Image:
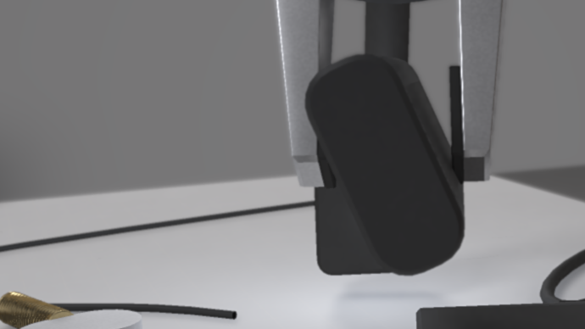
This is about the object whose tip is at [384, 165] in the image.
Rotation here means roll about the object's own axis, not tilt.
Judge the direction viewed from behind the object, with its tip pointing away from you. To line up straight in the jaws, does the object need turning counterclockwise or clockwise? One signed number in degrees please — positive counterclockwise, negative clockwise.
23

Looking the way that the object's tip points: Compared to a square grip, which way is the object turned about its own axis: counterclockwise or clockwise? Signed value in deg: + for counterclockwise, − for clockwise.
-23
